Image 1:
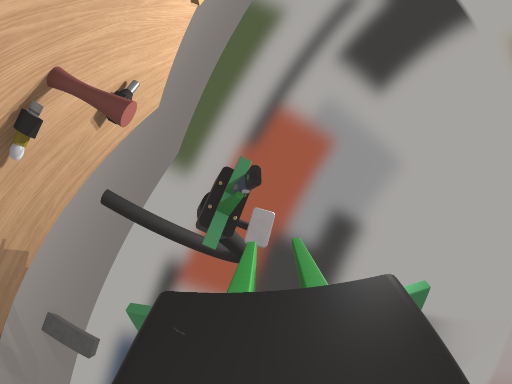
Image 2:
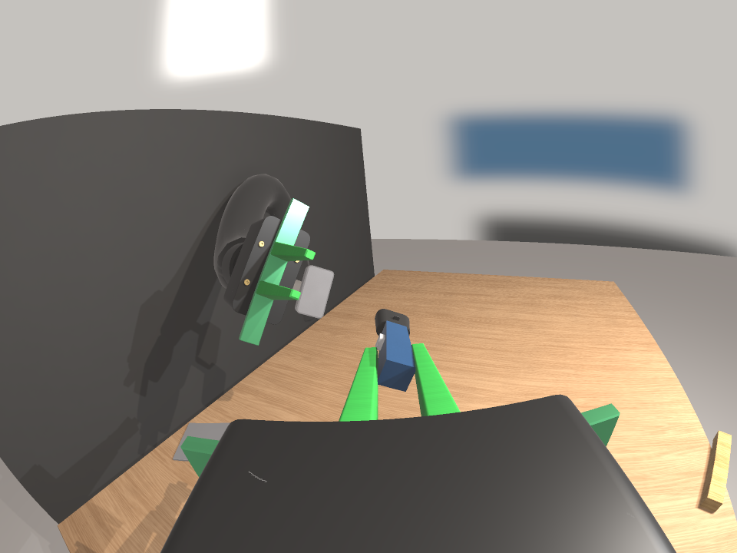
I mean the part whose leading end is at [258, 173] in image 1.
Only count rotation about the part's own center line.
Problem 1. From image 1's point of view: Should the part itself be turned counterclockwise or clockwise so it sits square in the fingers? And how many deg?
Clockwise, 24°

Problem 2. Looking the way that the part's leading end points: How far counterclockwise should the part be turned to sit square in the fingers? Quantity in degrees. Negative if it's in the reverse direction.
24

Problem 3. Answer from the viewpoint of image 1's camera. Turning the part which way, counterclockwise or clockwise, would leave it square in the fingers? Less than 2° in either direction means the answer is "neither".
Clockwise

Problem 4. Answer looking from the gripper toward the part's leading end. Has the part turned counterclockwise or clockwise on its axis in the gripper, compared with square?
Clockwise
